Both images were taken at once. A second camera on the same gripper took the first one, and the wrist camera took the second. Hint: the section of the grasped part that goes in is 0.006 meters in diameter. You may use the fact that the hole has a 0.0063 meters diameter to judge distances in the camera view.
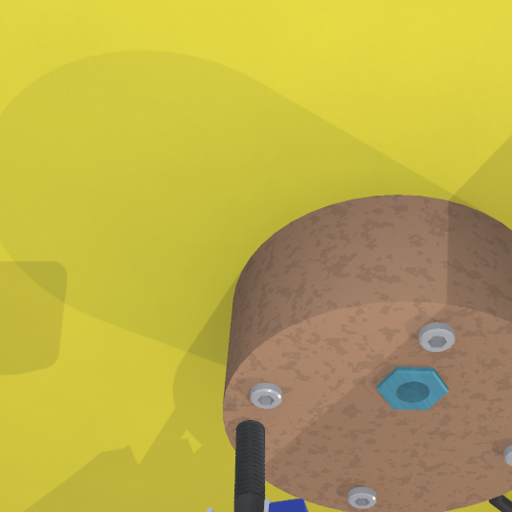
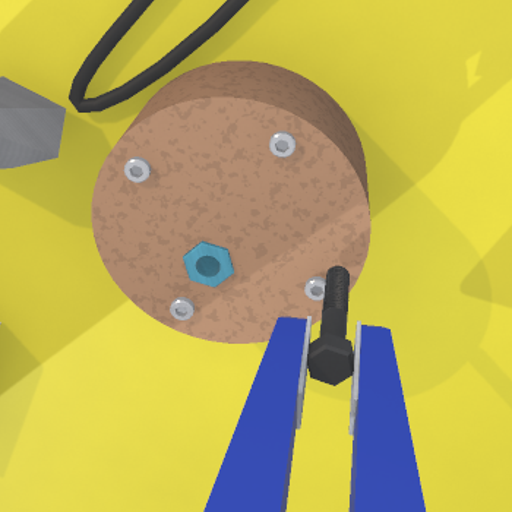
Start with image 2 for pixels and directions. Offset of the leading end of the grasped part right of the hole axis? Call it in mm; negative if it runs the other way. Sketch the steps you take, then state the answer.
Tip at (338, 275), hole at (208, 266)
Gap along the axis ≈ 2.1 mm
Pushed straight in, it lands at (338, 270)
Its miss has a component of 129.1 px right
Scale that way ≈ 3.97 px/mm
Offset = 129.1 / 3.97 = 32.5 mm
Final answer: +32.5
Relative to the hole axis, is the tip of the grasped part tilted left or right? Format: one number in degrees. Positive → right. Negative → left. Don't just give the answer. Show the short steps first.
Tip at (338, 275)
30 mm back along its center line: (331, 356)
If it were straight, that would be at (337, 356)
The difference has a component of 6.5 px left
At about 4.78 px/mm, that's 6.5 / 4.78 = 1.4 mm
Its rear end leans asin(1.4 / 30) = 3° that way, so its tip points right
Final answer: +3
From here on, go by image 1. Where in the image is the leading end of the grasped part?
(250, 428)
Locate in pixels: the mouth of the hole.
(412, 392)
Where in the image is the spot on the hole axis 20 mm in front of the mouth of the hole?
(422, 482)
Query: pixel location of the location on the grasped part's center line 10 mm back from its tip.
(250, 470)
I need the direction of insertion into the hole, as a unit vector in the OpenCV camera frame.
[0.08, -0.68, 0.73]
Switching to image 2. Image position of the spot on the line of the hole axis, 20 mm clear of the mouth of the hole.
(192, 315)
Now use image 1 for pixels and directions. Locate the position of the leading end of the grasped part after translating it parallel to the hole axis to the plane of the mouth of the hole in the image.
(251, 419)
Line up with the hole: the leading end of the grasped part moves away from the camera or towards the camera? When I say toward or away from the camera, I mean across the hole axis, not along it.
Towards
